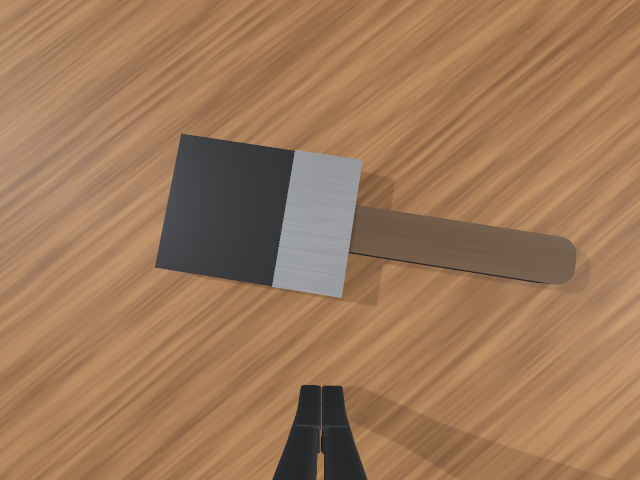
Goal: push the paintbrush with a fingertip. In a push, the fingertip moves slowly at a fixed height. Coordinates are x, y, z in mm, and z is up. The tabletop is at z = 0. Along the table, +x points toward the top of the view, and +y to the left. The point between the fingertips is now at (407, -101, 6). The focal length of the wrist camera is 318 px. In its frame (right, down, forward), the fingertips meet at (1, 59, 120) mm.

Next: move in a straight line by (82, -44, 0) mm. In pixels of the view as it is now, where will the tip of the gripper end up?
(431, 184)

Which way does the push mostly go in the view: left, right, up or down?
up

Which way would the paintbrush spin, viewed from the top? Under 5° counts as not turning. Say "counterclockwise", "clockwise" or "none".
counterclockwise

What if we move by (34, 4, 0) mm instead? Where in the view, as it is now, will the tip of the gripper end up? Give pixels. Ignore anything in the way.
(310, 306)
